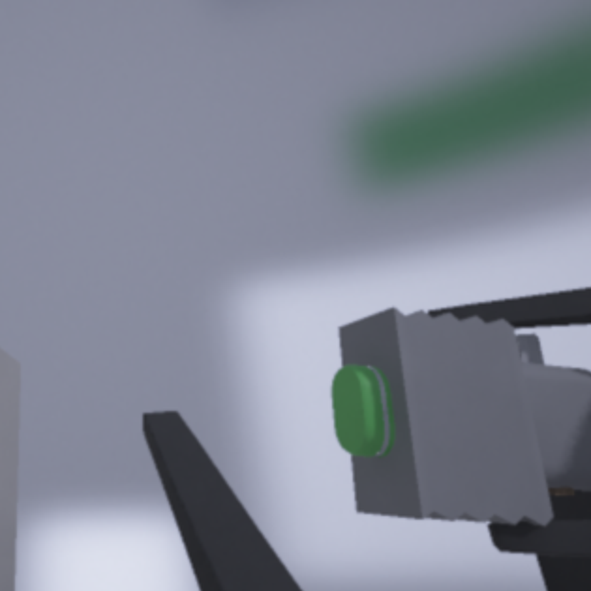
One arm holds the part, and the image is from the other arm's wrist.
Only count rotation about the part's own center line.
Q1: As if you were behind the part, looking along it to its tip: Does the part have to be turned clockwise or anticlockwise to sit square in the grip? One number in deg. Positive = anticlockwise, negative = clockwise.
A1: -12

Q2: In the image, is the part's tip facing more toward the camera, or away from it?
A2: toward
